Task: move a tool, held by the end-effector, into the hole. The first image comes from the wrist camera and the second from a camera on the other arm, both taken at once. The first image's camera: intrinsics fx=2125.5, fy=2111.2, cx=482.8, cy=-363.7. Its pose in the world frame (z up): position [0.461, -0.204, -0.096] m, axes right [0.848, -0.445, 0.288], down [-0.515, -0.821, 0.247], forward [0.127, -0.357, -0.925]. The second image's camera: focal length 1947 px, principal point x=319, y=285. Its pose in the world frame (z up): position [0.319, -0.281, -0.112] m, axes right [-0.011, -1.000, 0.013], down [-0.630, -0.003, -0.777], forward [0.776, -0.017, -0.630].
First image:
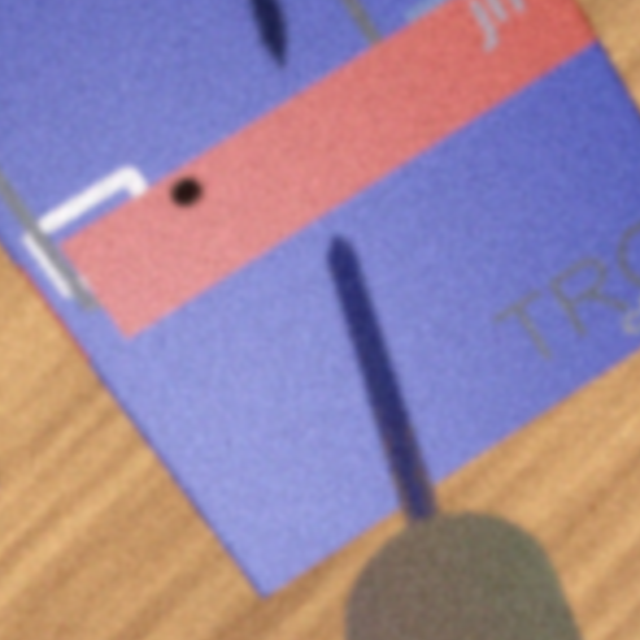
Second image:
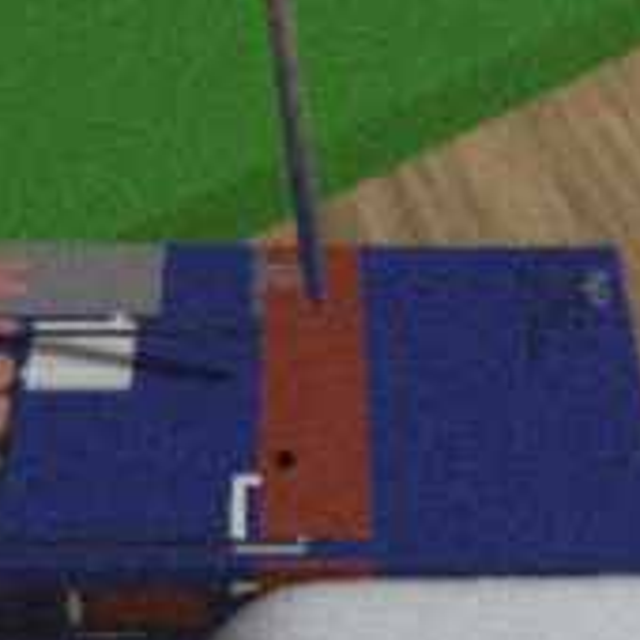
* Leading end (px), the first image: x=334, y=235
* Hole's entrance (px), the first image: x=186, y=192
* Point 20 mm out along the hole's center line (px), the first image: x=237, y=349
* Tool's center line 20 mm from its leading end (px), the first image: x=382, y=387
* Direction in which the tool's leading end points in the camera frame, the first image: [-0.21, -0.17, 0.96]
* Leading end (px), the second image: x=319, y=313
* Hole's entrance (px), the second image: x=282, y=459
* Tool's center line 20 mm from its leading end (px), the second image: x=295, y=130
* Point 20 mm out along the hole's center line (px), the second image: x=282, y=281
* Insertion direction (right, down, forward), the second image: [-0.01, 0.78, 0.63]
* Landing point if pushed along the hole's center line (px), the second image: x=317, y=398
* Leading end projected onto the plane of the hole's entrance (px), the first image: x=303, y=164

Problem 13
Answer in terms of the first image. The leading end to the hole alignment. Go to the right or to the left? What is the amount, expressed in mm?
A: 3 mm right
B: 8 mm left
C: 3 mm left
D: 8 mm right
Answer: B

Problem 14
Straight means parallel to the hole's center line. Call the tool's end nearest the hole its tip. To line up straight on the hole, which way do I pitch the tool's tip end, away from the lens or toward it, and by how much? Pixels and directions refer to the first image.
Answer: Toward the lens, 6°

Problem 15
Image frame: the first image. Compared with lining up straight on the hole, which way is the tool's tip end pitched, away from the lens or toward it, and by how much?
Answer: Away from the lens, 6°

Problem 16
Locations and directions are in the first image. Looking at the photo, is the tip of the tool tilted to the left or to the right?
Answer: To the right.

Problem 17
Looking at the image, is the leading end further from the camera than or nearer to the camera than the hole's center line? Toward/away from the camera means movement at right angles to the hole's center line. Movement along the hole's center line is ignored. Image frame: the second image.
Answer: Further
